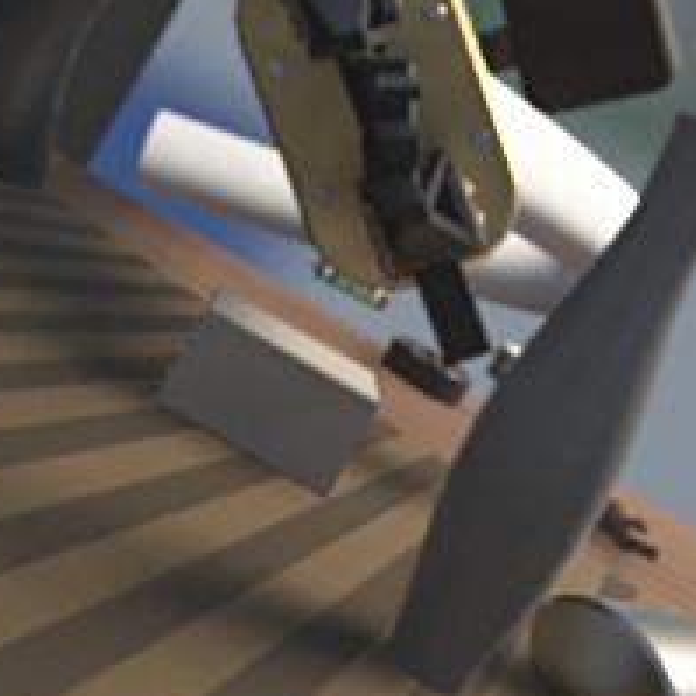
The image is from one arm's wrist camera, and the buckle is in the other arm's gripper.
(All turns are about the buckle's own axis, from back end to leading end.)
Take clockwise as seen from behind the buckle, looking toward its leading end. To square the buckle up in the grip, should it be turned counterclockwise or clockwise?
clockwise
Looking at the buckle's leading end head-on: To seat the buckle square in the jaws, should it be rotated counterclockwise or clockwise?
counterclockwise
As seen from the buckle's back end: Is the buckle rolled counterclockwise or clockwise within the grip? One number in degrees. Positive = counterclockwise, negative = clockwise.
17
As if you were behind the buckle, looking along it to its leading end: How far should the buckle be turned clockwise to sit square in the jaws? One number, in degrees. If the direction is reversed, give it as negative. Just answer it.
17
